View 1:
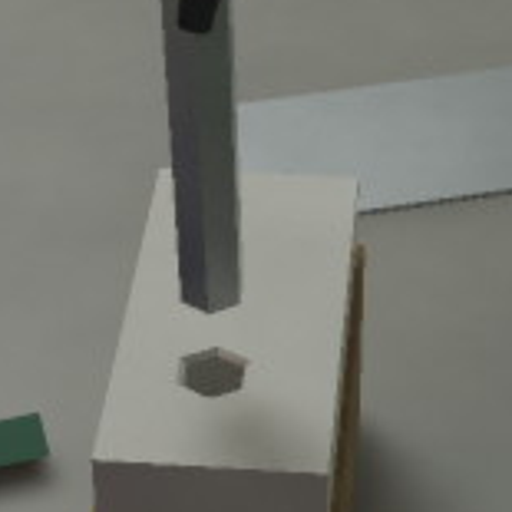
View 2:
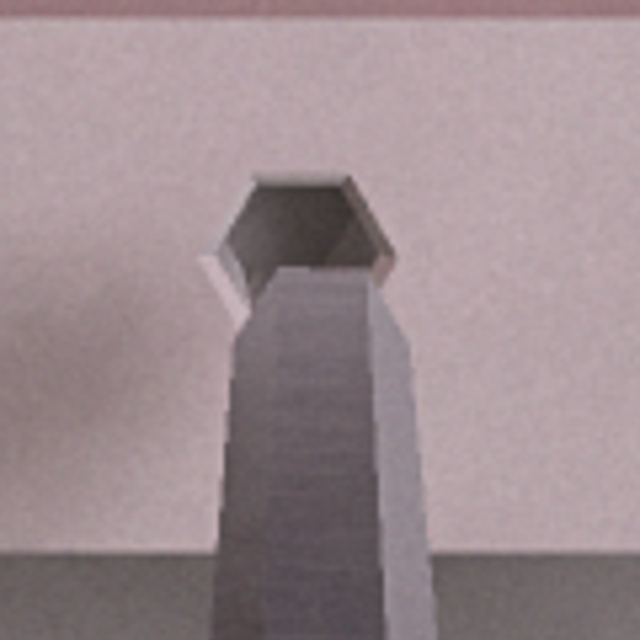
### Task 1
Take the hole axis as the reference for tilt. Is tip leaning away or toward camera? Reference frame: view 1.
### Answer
away
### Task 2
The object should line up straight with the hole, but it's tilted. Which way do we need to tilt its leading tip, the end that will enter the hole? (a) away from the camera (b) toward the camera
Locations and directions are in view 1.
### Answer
b
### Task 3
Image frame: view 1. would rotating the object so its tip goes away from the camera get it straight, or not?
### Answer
no
